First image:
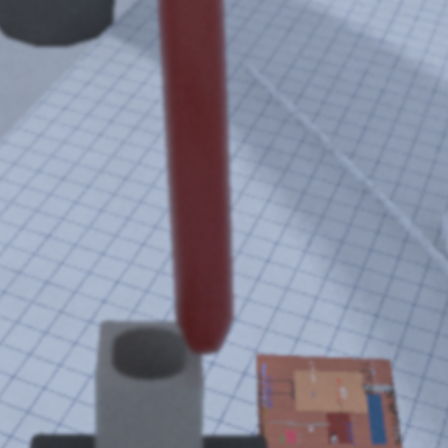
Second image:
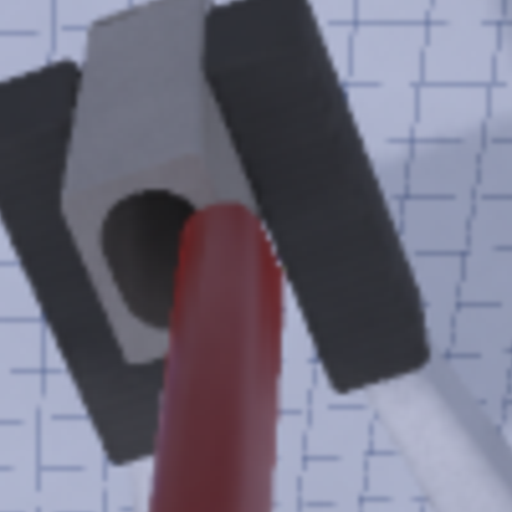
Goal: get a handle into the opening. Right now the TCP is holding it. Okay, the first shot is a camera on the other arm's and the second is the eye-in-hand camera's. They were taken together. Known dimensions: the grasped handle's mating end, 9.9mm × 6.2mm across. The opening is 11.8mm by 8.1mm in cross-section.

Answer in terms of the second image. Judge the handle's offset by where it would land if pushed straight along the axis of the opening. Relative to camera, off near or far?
Near
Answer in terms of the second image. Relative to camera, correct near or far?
Far
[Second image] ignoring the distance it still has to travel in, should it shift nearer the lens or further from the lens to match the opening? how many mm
further from the lens, 2.8 mm
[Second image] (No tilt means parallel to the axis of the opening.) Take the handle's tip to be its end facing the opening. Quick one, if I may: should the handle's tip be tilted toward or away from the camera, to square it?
Away
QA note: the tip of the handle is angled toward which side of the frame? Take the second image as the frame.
Right
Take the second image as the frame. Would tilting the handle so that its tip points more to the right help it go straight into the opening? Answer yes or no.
no
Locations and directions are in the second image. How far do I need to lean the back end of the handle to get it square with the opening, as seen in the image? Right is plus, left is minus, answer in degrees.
2.1°
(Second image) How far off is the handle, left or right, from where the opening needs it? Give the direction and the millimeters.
5.3 mm right
